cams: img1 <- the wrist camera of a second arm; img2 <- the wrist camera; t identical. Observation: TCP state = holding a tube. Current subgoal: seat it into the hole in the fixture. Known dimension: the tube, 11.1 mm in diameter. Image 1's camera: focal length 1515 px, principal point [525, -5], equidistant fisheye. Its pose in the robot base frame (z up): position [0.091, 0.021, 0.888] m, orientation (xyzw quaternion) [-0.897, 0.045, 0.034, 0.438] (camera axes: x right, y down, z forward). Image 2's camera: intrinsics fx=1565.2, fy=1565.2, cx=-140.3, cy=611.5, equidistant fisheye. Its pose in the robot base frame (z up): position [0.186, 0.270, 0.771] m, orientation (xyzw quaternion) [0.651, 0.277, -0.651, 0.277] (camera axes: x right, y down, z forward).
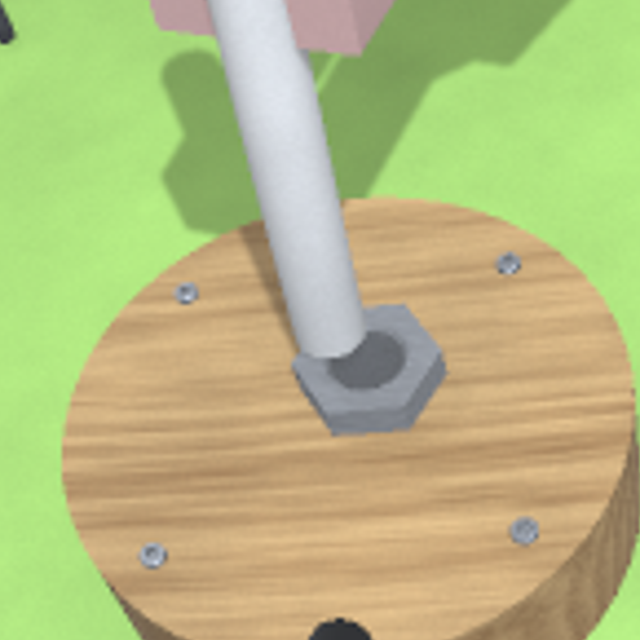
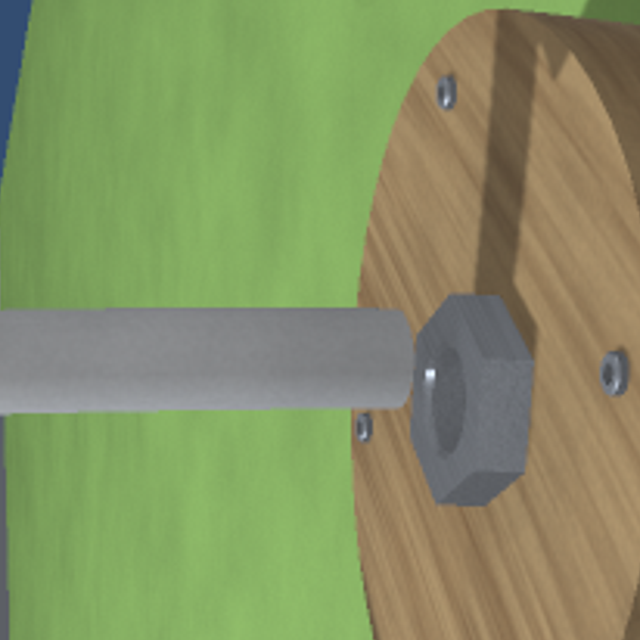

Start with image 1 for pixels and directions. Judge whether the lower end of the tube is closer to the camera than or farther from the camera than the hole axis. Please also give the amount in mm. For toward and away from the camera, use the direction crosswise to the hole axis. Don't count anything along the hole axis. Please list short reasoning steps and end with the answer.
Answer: Image 1: leading end at [330, 329], hole at [365, 356]
Image 2: leading end at [396, 358], hole at [443, 400]
Let g be the gap along the axis, d the offset away from image 1's camera, and s the offset to the right in image 1
s ≈ -4.1 mm
In image 1 it looks 5.5 mm out along the axis: 0.64 g + 0.77 d + 0.01 s = 5.5
In image 2 it looks 5.5 mm out along the axis: 0.93 g - 0.15 d - 0.33 s = 5.5
Solving: g = 5.0 mm, d = 3.1 mm
Answer: 3.1 mm farther

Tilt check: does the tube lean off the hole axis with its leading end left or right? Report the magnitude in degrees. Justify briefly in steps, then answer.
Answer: Leading end at [330, 329]
50 mm back along its center line: [273, 90]
If it were straight, that would be at [259, 88]
The difference has a component of 12.8 px right
At about 7.58 px/mm, that's 12.8 / 7.58 = 1.7 mm
Its back end leans asin(1.7 / 50) = 2° that way, so its leading end points left
Answer: 2° left

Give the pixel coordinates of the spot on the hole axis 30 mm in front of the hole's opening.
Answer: [328, 225]

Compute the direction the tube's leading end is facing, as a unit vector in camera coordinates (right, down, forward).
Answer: [0.06, 0.78, 0.62]

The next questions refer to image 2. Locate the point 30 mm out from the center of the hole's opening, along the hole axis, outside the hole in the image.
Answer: [182, 392]

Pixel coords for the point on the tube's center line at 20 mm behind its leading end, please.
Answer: [224, 358]

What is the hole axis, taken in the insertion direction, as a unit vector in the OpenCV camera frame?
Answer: [1.00, 0.00, 0.00]

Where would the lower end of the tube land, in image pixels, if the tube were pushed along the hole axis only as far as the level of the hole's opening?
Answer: [436, 360]

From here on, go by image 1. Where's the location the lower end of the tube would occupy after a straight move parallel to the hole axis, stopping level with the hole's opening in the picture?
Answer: [336, 349]
